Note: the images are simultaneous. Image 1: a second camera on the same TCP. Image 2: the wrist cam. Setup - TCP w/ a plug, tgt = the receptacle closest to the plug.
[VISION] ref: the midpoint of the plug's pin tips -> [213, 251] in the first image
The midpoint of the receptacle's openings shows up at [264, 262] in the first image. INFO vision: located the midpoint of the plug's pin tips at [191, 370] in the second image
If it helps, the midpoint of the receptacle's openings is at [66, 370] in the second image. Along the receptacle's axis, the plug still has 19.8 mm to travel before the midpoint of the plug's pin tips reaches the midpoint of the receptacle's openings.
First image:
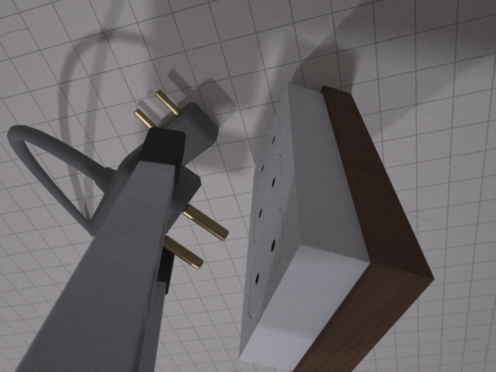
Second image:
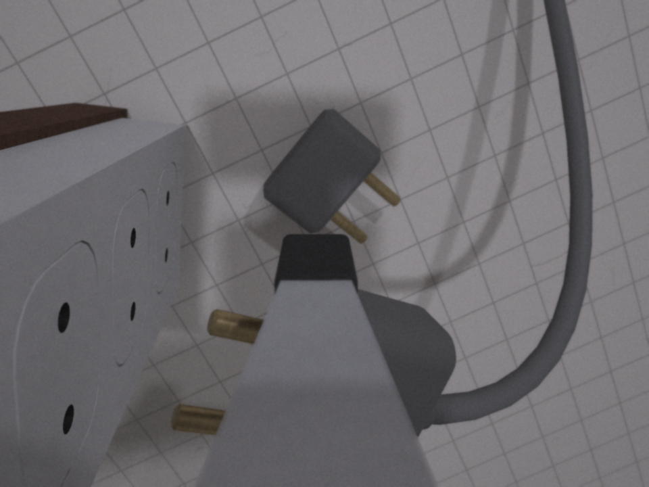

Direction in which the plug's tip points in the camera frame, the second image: [-0.88, -0.27, -0.40]
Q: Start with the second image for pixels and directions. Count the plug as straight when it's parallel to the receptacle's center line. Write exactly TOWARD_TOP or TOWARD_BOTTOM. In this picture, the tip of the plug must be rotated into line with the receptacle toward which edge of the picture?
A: TOWARD_BOTTOM
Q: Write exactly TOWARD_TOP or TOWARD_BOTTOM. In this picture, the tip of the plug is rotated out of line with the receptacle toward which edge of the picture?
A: TOWARD_TOP
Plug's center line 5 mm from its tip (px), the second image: [220, 375]
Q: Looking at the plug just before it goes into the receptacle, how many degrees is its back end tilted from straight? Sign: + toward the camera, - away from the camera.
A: -18°
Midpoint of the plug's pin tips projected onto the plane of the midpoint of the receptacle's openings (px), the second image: [66, 364]
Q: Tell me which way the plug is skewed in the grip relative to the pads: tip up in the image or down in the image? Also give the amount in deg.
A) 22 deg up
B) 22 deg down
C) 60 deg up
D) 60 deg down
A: A
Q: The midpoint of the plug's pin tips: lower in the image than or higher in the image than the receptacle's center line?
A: Higher
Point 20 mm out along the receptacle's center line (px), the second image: [192, 376]
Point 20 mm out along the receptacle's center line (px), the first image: [213, 249]
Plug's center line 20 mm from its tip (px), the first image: [168, 220]
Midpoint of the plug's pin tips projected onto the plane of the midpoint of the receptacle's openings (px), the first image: [264, 264]
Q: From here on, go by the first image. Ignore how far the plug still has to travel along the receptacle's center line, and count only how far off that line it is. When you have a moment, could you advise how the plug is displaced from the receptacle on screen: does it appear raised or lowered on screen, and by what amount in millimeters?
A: Lowered, 0.7 mm
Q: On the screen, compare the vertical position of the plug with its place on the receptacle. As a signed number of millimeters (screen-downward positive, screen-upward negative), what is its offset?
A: +0.7 mm
